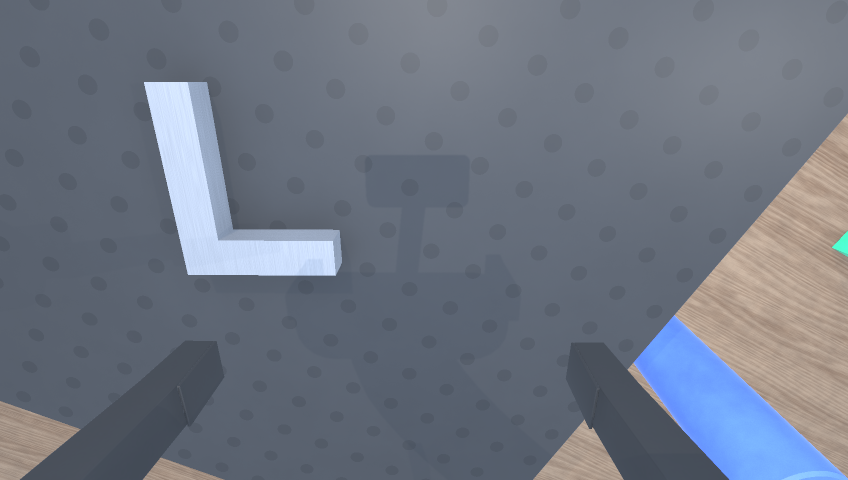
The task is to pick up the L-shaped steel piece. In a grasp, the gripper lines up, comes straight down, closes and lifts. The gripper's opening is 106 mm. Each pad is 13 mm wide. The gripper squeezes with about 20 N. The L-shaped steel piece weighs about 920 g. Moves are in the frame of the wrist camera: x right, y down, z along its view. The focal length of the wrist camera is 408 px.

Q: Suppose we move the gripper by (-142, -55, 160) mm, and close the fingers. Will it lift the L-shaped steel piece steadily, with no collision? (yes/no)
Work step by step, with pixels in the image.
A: Open fingertips: (131, 213) and (283, 213)
Their height above the table: 7 mm
Way in: clear.
The fingers overlap it by 16 mm from their tips.
Width at the pads: 25 mm
Once gripped, the pads press on it head-on.
Weight: about 920 g
Center of mass: (231, 210), 19 mm horizontally from the middle of where it's gripped
The pads can hold that.
Answer: yes
